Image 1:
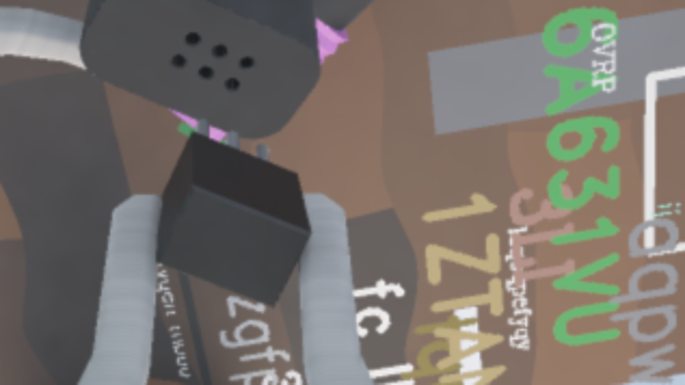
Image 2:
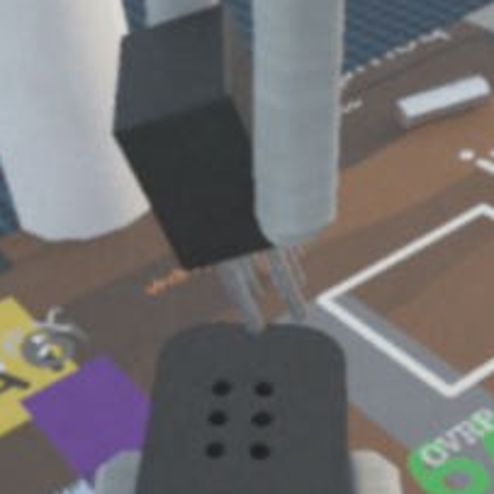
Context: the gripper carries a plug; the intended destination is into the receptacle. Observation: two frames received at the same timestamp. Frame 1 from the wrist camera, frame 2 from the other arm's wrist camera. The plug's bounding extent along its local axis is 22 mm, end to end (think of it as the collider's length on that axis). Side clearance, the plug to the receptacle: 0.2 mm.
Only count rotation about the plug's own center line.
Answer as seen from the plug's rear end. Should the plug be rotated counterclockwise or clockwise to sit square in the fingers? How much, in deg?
Counterclockwise, 25°
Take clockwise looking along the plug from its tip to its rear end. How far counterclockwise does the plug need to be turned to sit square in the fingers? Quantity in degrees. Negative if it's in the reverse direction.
-25
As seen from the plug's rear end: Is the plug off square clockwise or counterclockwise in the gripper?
Clockwise
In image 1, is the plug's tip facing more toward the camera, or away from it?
Away
